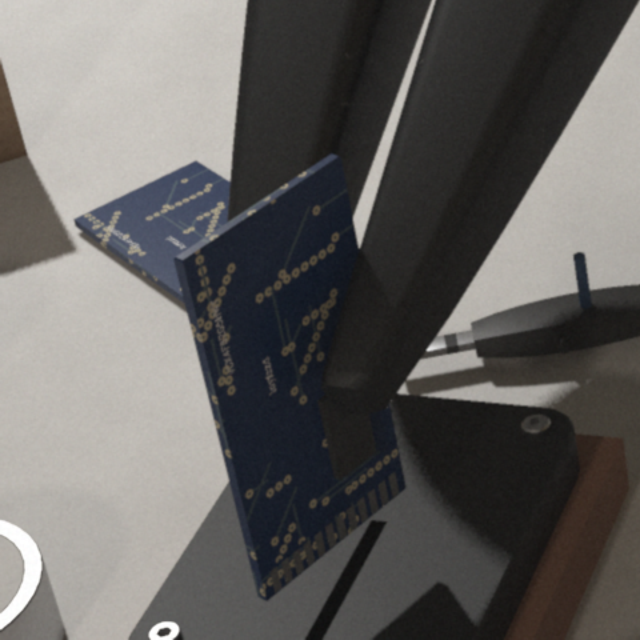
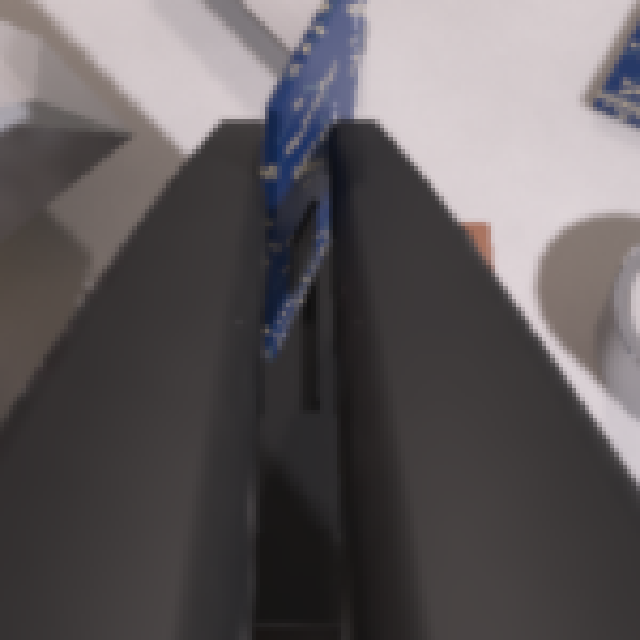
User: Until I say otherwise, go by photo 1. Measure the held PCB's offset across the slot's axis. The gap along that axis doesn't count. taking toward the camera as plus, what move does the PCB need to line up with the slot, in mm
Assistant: -1.9 mm
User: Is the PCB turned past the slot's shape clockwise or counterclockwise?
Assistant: clockwise
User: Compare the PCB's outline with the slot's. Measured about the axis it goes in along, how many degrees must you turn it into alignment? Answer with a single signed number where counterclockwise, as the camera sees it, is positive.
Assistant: +22.3 degrees
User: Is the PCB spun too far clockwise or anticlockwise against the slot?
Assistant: clockwise
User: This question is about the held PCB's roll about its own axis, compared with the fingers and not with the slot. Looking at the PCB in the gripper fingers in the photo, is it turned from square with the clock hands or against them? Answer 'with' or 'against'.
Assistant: with
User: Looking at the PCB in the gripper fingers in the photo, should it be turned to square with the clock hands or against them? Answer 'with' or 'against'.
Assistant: against
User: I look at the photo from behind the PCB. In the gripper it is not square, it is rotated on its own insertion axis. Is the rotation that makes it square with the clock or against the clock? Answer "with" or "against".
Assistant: against
